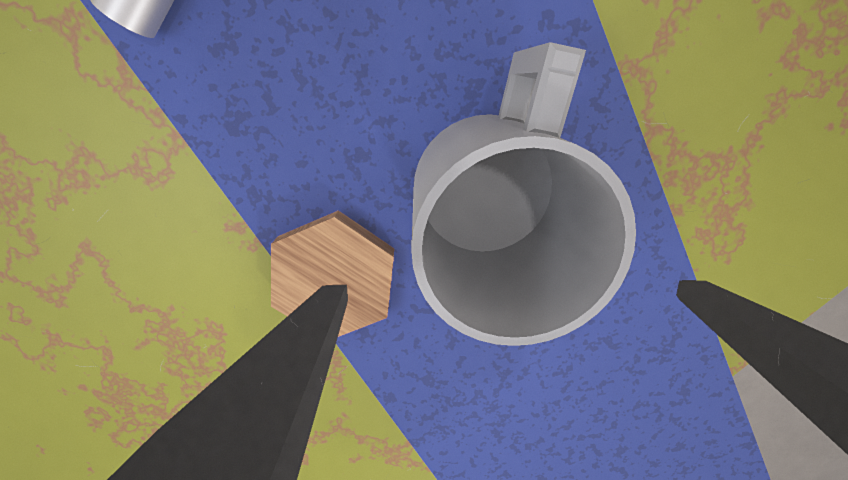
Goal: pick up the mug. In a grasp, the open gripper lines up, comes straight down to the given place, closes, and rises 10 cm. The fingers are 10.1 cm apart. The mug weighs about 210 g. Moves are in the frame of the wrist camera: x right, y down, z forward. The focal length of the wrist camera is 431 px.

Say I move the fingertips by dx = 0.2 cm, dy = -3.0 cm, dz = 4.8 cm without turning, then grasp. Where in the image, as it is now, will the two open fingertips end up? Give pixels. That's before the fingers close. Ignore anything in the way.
(373, 204) and (616, 202)

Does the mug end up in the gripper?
Yes.

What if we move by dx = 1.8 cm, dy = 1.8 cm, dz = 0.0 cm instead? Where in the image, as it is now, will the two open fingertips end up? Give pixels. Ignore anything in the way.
(407, 350) and (736, 346)

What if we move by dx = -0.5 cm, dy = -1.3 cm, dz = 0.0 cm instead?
(330, 249) and (660, 245)

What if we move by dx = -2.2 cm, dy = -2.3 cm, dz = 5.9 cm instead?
(320, 223) and (549, 221)

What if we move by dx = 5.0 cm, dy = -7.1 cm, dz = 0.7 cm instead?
(506, 66) and (818, 64)

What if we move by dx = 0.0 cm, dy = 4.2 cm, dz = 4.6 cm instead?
(367, 379) and (611, 376)

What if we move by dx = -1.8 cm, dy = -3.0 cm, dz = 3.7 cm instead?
(316, 204) and (575, 201)

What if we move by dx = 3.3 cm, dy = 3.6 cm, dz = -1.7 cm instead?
(462, 435) and (839, 429)

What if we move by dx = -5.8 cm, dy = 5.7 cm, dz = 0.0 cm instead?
(156, 478) and (487, 472)
